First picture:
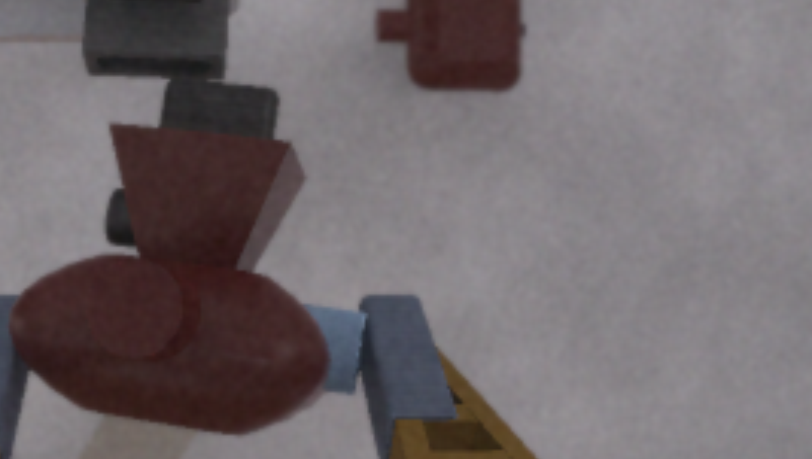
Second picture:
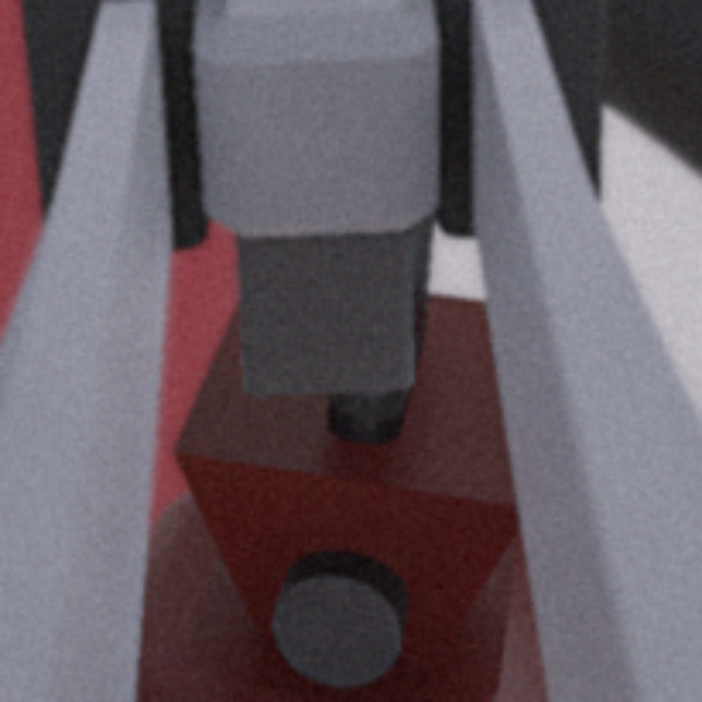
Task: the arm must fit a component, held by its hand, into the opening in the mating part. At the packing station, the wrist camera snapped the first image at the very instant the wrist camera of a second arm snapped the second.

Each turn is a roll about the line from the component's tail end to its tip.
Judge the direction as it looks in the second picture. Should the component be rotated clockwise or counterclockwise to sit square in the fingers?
Counterclockwise
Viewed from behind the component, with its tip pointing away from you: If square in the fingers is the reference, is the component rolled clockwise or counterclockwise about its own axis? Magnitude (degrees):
Counterclockwise, 12 degrees
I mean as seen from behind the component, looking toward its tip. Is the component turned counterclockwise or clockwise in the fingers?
Counterclockwise
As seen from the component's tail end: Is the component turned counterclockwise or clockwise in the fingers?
Counterclockwise
